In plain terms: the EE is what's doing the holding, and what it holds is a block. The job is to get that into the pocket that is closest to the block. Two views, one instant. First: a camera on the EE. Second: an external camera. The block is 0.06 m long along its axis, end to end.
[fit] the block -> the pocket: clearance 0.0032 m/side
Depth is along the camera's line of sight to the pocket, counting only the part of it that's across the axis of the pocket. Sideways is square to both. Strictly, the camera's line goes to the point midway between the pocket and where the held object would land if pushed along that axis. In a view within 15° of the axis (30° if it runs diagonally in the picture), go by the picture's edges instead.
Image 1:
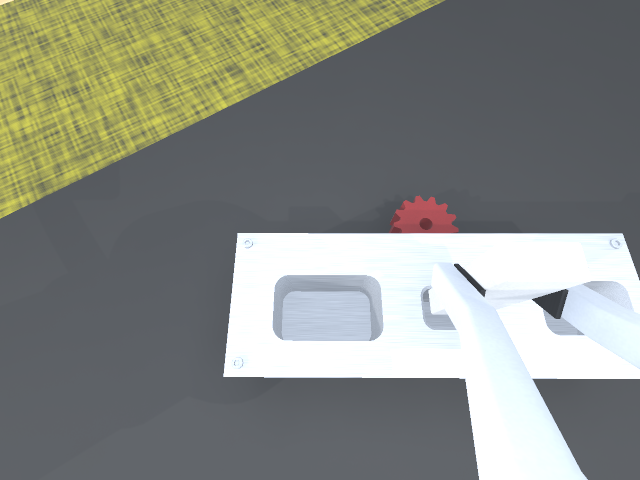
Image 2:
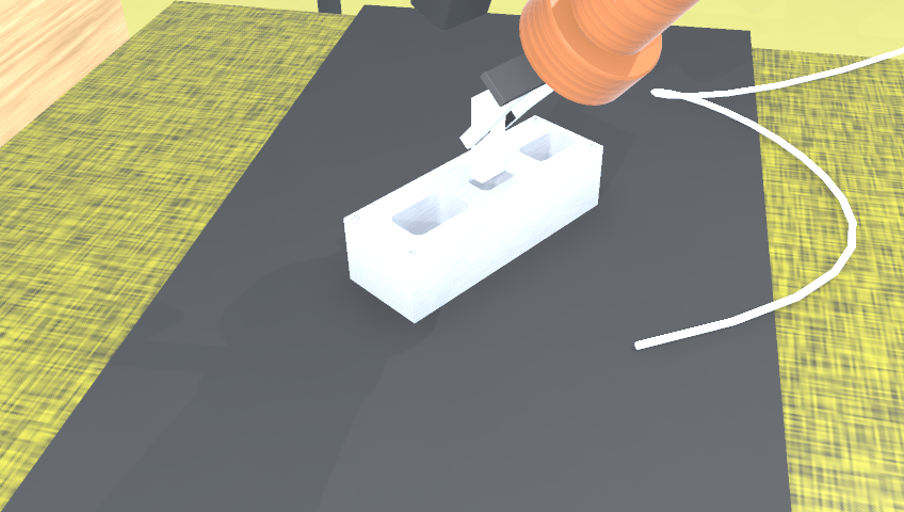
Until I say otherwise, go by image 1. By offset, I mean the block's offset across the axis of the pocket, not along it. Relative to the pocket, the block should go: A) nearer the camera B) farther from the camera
B

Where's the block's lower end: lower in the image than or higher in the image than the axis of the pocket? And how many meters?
higher, 0.0024 m

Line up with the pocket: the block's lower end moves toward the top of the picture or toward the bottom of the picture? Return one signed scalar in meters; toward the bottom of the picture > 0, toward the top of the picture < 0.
0.0024
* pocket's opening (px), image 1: (457, 307)
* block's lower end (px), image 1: (454, 301)
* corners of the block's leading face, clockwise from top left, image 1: (428, 289), (478, 289), (482, 314), (431, 314)
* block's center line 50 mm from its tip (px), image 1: (521, 271)
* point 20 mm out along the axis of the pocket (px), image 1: (477, 298)
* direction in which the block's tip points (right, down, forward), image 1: [0.01, 0.35, 0.94]
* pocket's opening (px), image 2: (491, 177)
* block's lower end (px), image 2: (487, 174)
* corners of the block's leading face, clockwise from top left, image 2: (470, 177), (493, 164), (505, 170), (482, 183)
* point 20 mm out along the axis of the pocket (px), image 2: (491, 152)
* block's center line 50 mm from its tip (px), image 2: (488, 109)
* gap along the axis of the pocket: 0.0027 m
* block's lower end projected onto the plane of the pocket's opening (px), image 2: (487, 177)
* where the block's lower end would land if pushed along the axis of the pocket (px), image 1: (452, 302)
